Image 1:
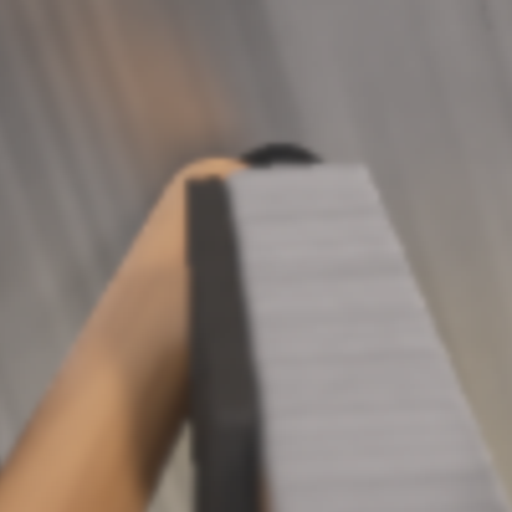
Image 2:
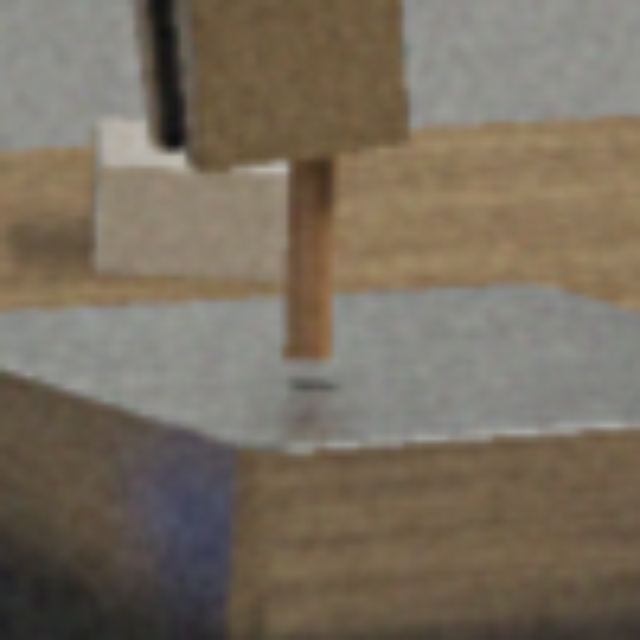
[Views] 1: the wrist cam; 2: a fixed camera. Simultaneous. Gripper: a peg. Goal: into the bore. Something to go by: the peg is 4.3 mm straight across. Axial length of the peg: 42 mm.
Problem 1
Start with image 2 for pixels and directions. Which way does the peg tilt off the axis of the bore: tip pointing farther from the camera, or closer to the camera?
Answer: closer
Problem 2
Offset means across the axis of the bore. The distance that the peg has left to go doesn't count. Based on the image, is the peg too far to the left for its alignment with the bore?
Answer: Yes
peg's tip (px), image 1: [217, 216]
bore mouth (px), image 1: [277, 202]
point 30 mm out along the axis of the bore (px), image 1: [353, 500]
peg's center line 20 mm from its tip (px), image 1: [131, 381]
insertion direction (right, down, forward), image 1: [0.03, -0.47, 0.88]
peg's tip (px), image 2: [306, 361]
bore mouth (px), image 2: [312, 385]
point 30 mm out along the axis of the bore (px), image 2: [331, 49]
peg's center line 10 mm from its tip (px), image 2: [310, 249]
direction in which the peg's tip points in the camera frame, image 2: [-0.03, 1.00, -0.04]
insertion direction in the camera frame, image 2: [-0.07, 0.99, 0.15]
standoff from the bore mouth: 1.7 mm
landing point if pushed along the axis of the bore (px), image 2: [305, 380]
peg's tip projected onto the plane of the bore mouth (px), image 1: [215, 202]
